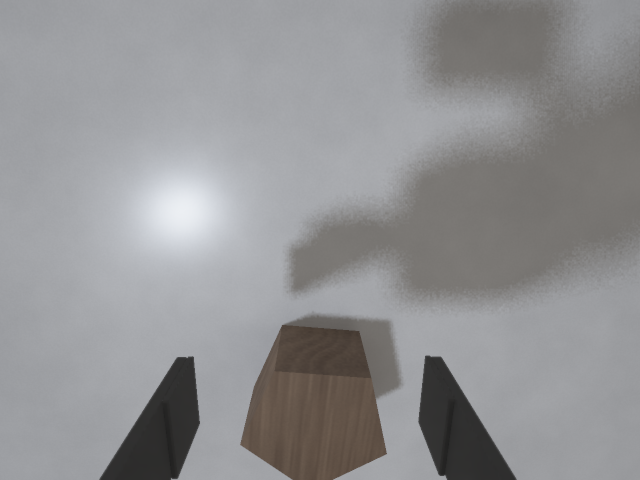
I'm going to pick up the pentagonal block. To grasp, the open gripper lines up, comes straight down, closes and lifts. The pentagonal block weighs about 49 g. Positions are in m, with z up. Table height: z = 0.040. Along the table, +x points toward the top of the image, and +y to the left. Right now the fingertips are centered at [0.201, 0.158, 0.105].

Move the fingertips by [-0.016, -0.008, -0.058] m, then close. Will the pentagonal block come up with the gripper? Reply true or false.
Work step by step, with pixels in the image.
Open fingertips: [258, 333] and [396, 332]
Their height above the table: 0.007 m
Way in: clear.
The fingers overlap it by 0.028 m from their tips.
Width at the pads: 0.042 m
Once gripped, the pads press on it about 20° from head-on.
Weight: about 49 g
Center of mass: [316, 398], 0.023 m horizontally from the middle of where it's gripped
The pads can hold that.
Answer: true

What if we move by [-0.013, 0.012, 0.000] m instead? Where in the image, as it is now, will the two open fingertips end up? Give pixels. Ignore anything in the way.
[160, 428] and [378, 426]

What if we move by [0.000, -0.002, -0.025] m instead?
[225, 341] and [404, 340]

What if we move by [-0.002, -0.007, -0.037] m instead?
[245, 329] and [408, 329]
